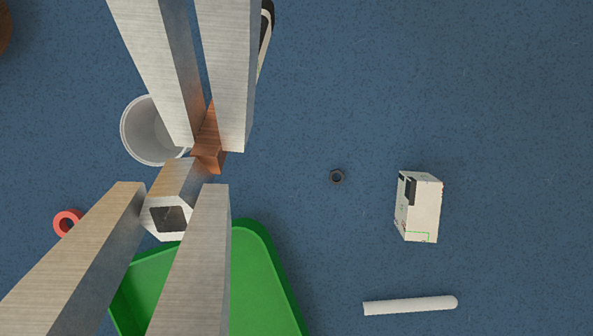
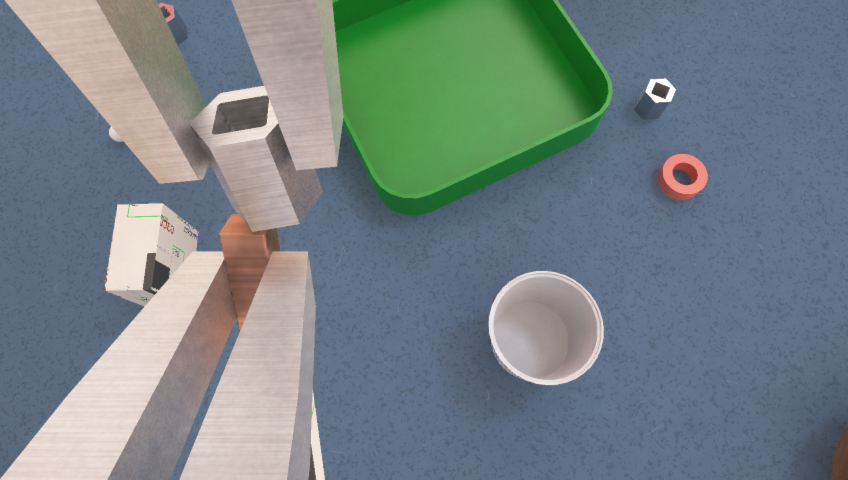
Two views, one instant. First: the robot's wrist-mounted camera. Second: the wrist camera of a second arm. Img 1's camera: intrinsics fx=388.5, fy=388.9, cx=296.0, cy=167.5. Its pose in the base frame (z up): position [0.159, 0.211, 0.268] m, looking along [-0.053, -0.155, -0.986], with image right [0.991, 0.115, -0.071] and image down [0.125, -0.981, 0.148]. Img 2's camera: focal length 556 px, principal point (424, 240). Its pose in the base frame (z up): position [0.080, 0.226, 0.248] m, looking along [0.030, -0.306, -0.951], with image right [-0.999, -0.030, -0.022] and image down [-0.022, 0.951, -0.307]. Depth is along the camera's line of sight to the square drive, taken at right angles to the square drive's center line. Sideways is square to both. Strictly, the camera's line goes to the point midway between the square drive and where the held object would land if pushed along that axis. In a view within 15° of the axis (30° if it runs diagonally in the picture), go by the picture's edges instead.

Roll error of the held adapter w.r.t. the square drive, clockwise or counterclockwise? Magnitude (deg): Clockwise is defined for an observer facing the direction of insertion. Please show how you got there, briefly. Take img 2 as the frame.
Across its leading end, its midline runs from (236, 207) to (320, 193)
Matched to the square drive, that would run from (236, 204) to (320, 196)
So it's rolled about 6° counterclockwise
Answer: counterclockwise, 6°
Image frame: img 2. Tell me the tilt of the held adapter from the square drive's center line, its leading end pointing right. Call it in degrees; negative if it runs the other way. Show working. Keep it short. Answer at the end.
Leading end at (278, 200)
20 mm back along its center line: (245, 123)
If it were straight, that would be at (265, 107)
The difference has a component of 22.3 px left
At about 5.45 px/mm, that's 22.3 / 5.45 = 4.1 mm
Its back end leans asin(4.1 / 20) = 12° that way, so its leading end points right
Answer: 12
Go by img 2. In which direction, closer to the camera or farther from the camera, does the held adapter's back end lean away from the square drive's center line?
closer
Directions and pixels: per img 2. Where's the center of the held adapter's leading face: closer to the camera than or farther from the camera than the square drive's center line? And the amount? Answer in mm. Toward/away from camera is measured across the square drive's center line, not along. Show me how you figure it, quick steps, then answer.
Img 2: leading end at (278, 200), square drive at (247, 224)
Img 1: leading end at (187, 178), square drive at (205, 164)
Let g be the gap along the axis, d the offset away from img 2's camera, and s the offset to the right in img 2
s ≈ 6.9 mm
In img 2 it looks 4.0 mm out along the axis: 0.9 g + 0.45 d - 0.01 s = 4.0
In img 1 it looks -4.1 mm across the axis (right is positive): 0.64 d - 0.77 s = -4.1
Solving: g = 3.6 mm, d = 1.9 mm
Answer: farther, 1.9 mm
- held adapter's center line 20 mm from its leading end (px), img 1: (171, 214)
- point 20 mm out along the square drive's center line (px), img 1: (187, 214)
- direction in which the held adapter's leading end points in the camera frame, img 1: [0.01, -0.53, 0.85]
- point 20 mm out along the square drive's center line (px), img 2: (231, 131)
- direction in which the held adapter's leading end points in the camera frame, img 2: [0.11, 0.66, 0.75]
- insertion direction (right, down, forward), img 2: [0.00, 0.87, 0.49]
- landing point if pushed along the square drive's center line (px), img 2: (280, 215)
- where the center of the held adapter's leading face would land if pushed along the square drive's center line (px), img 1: (190, 169)
